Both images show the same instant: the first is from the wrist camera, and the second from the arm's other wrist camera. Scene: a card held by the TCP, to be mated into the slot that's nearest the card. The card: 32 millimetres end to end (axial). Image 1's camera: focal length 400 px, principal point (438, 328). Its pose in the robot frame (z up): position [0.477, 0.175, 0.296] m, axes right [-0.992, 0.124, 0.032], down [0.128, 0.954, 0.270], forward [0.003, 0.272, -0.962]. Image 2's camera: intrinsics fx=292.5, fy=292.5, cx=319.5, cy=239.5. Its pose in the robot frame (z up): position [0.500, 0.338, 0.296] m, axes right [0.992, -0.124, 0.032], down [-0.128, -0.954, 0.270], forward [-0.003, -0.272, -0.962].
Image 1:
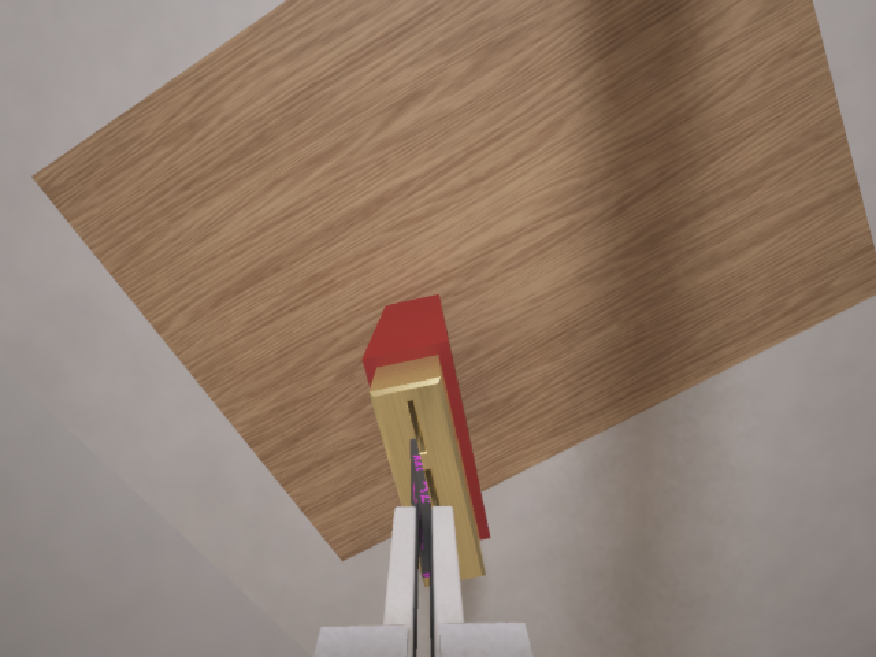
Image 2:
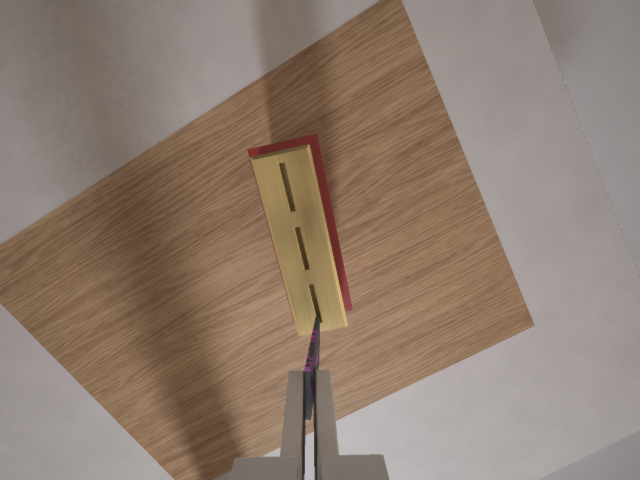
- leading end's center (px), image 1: (413, 470)
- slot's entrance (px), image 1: (416, 427)
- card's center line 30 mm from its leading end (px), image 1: (425, 535)
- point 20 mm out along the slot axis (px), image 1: (415, 455)
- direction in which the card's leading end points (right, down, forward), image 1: [-0.16, -0.24, 0.96]
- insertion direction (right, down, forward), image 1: [-0.03, -0.27, 0.96]
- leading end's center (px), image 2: (317, 339)
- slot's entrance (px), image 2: (315, 304)
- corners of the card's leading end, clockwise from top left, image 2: (315, 316), (320, 317), (319, 361), (315, 360)
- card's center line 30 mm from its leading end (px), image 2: (308, 390)
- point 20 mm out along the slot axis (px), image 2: (316, 323)
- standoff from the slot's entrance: 31 mm
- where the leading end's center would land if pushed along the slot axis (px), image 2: (316, 306)
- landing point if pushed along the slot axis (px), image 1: (415, 424)
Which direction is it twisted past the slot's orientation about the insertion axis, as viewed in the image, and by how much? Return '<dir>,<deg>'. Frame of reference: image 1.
clockwise,13
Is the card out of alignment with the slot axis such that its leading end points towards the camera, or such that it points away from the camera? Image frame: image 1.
away
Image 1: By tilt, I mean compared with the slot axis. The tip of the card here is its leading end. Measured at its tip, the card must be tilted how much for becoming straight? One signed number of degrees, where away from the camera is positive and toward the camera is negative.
-2°
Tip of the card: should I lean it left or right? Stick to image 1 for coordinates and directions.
Right.
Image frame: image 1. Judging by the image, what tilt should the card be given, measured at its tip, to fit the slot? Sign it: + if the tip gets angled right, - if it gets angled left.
8°
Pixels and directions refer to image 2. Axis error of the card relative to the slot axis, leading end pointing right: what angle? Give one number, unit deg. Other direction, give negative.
8
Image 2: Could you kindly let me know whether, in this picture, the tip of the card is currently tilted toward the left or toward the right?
The tip is tilted toward the right.
